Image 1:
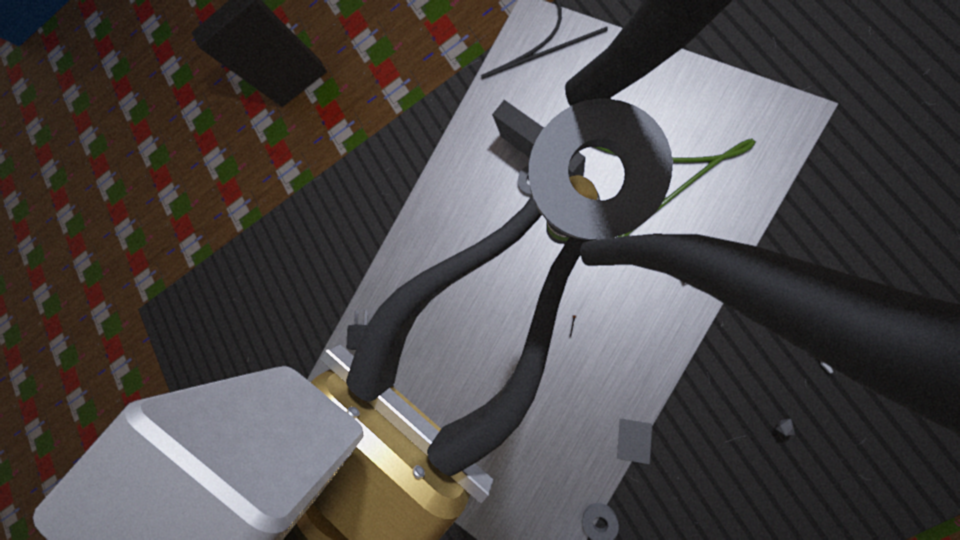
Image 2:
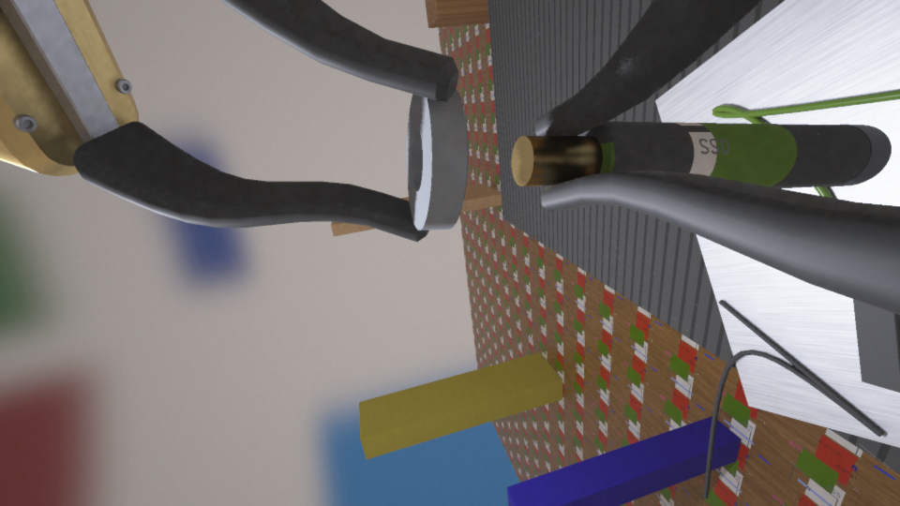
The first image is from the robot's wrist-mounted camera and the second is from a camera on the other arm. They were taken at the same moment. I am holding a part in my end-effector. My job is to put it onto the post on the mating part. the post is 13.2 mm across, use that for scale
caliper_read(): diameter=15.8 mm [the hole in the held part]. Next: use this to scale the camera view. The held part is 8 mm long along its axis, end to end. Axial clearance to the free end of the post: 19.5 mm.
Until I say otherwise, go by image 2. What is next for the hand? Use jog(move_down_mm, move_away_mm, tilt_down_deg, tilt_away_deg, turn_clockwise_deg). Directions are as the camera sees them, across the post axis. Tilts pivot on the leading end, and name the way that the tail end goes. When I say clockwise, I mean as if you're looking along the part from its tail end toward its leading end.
jog(0.4, -4.0, 2, 0, 0)
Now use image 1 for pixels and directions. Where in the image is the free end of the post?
x=576, y=195
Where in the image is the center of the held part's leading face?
x=594, y=175
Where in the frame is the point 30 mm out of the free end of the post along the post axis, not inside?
x=585, y=175
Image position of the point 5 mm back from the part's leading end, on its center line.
x=597, y=171
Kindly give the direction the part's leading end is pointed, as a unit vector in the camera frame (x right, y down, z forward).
[0.14, -0.04, 0.99]
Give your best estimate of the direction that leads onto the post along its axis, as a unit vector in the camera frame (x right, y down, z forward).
[0.17, -0.02, 0.99]
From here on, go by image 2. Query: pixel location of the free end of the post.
x=521, y=161
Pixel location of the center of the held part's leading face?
x=447, y=161
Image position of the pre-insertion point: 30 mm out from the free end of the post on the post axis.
x=411, y=163
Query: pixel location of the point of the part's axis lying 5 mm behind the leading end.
x=429, y=160
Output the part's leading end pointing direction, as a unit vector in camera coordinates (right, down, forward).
[0.97, -0.04, 0.26]
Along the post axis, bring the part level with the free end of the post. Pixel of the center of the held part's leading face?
x=515, y=160
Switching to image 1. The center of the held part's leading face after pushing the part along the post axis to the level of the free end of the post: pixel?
x=587, y=188
